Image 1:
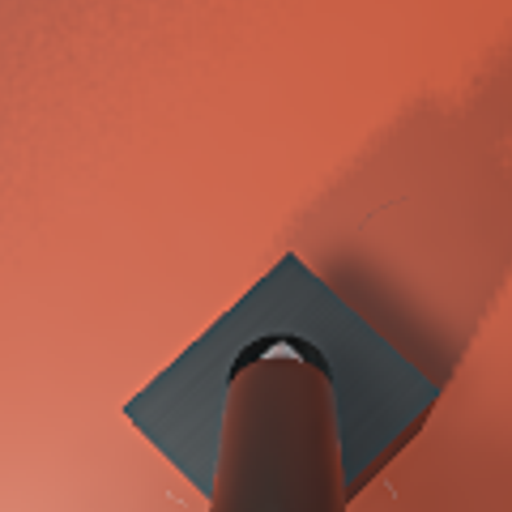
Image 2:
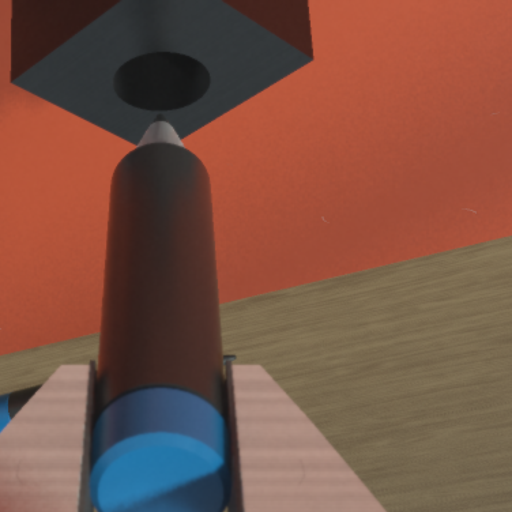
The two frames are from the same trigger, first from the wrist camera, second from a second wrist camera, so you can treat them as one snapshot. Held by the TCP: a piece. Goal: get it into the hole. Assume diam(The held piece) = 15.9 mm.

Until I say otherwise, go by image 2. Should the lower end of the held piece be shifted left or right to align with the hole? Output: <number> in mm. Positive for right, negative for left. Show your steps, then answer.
Leading end at [160, 117], hole at [161, 82]
Gap along the axis ≈ 2.9 mm
Pushed straight in, it lands at [160, 103]
Its miss has a component of 2.4 px left
Scale that way ≈ 5.74 px/mm
Offset = 2.4 / 5.74 = 0.4 mm
=> 0.4
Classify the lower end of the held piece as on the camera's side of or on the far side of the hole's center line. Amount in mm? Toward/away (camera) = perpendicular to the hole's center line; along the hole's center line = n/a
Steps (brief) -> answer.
Leading end at [160, 117], hole at [161, 82]
Gap along the axis ≈ 2.9 mm
Pushed straight in, it lands at [160, 103]
Its miss has a component of 21.1 px away from the camera
Scale that way ≈ 3.42 px/mm
Offset = 21.1 / 3.42 = 6.2 mm
=> 6.2 mm to the far side
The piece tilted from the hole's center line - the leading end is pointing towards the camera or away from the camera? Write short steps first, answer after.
If it were straight, the piece would be seen about 56° from end-on
It's seen about 24° from end-on
Its back end leans 56 - 24 = 32° towards the camera, so its leading end points away from the camera
=> Away
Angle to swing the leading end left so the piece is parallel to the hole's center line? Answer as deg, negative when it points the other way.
1
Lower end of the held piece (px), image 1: [282, 343]
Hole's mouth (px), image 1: [280, 384]
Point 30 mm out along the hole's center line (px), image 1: [273, 347]
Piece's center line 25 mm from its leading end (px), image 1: [280, 402]
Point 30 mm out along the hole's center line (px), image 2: [167, 236]
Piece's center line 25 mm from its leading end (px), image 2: [160, 182]
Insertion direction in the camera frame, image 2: [-0.03, -0.93, 0.37]
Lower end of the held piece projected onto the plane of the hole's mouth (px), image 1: [282, 347]
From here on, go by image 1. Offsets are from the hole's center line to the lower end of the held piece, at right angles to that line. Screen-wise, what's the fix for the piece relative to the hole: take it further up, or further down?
Take it further down on the screen.
